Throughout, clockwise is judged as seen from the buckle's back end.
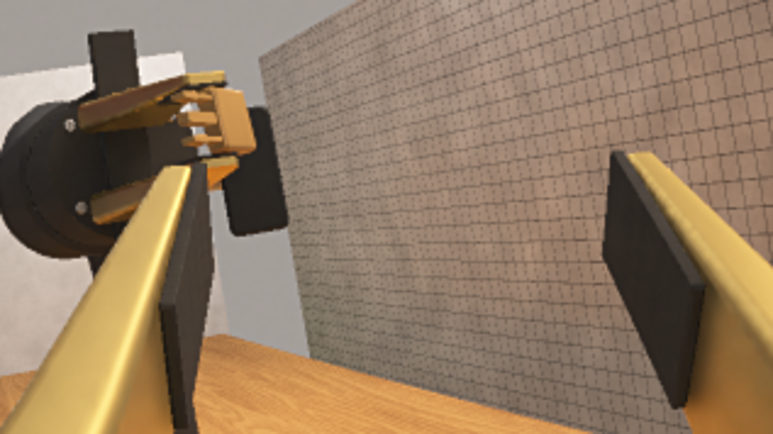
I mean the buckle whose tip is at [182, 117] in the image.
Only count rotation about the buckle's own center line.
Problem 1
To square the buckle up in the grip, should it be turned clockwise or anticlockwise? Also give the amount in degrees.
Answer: anticlockwise, 6 degrees
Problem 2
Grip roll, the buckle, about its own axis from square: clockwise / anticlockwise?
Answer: clockwise
